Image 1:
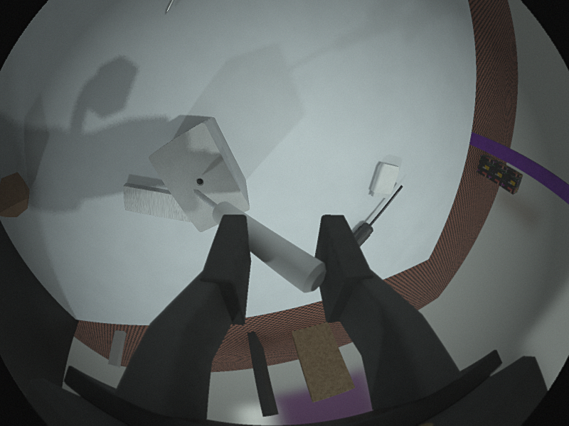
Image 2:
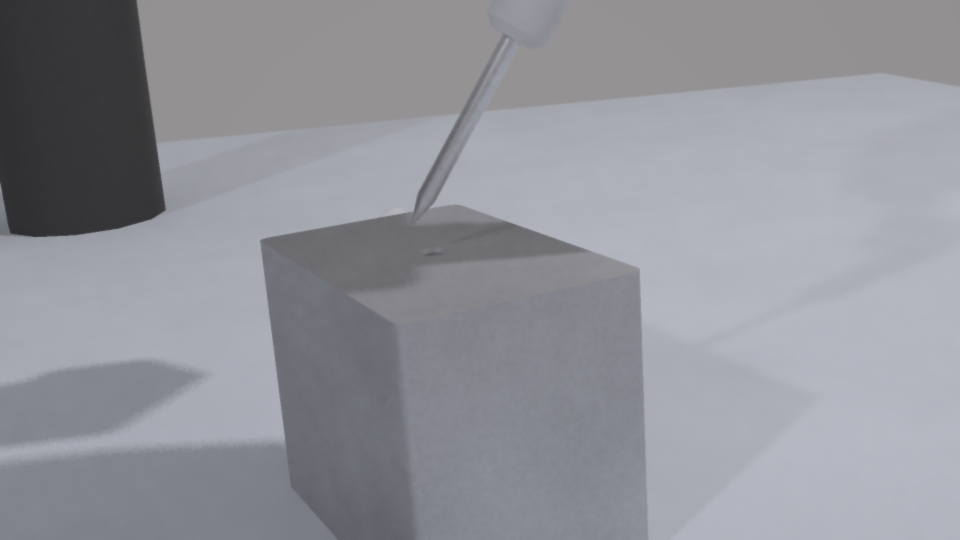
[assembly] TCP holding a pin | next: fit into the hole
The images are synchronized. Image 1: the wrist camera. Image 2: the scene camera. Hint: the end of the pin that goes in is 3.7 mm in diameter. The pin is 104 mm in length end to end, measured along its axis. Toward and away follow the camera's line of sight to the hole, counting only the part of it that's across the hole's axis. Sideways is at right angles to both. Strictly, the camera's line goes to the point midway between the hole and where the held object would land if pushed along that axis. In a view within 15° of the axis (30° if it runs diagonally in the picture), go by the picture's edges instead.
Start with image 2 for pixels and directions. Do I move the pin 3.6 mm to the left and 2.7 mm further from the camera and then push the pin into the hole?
Not yet. That move goes the wrong way. Tilt the pin's rear end 32.7° to the left, pivoting on its tip. Move the pin 3.6 mm to the right and 2.7 mm further from the camera. Then push it straight in.
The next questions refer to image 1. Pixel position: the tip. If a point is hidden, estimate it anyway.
(193, 189)
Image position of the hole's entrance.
(199, 181)
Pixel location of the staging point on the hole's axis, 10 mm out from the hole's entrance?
(197, 187)
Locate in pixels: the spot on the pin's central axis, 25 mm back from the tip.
(209, 201)
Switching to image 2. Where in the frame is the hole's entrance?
(433, 251)
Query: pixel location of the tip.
(412, 223)
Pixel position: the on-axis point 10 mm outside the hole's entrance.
(429, 201)
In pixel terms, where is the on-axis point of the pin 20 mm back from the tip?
(461, 131)
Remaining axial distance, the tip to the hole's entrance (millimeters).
6.6 mm
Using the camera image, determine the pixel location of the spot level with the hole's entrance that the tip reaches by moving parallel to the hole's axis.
(415, 256)
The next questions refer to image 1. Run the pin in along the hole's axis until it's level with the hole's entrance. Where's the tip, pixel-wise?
(195, 185)
